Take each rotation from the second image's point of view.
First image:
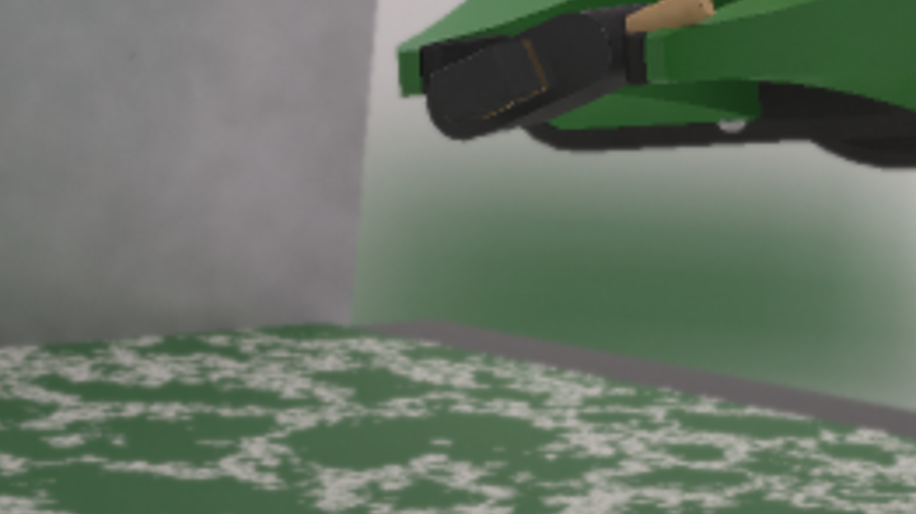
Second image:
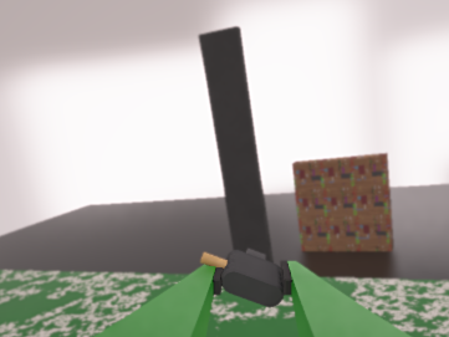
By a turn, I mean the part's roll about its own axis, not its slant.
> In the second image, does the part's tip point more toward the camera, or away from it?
Away
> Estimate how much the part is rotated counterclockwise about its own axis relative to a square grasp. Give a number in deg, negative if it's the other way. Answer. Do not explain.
-21
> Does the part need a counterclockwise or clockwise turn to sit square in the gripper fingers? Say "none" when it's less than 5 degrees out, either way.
Counterclockwise
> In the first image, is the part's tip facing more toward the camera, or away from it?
Toward
